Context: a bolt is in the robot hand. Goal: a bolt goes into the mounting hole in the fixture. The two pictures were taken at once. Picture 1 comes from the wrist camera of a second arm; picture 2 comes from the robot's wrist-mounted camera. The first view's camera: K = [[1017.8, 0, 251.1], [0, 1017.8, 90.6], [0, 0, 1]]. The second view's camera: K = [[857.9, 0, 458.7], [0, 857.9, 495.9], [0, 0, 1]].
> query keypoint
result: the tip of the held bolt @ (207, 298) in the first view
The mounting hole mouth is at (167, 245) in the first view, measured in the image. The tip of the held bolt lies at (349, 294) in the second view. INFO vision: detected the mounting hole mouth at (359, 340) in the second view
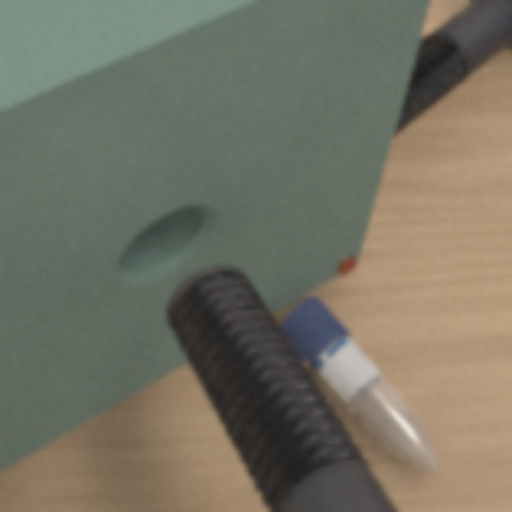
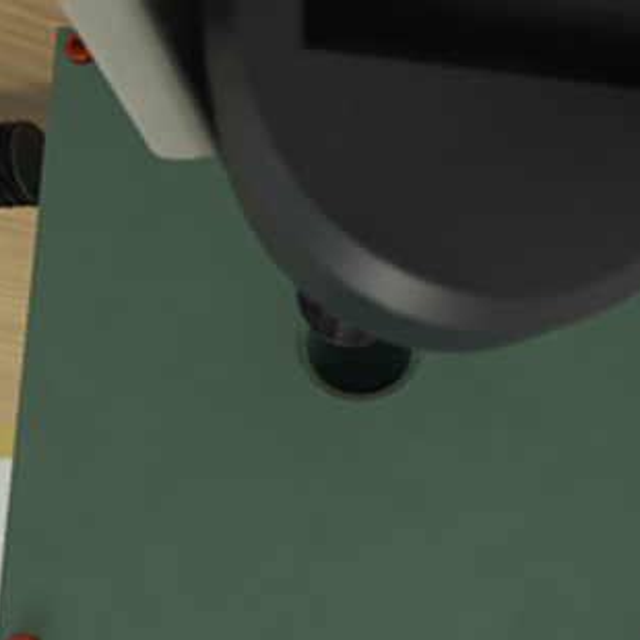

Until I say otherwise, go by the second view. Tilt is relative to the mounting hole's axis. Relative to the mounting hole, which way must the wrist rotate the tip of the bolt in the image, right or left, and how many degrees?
Right, 6 degrees

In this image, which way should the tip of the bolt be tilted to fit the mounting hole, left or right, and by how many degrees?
Right, 6 degrees

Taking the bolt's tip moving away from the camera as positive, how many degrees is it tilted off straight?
16°

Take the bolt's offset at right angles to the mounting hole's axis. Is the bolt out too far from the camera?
Yes
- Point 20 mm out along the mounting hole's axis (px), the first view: (216, 317)
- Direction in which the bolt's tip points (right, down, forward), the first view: [-0.43, -0.53, 0.73]
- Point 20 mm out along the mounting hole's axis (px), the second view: (357, 298)
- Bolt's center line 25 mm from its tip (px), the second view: (364, 268)
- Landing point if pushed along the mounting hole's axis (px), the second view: (351, 323)
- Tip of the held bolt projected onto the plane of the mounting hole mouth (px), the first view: (174, 250)

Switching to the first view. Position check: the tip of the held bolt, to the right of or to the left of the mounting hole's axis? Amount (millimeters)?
0.6 mm right
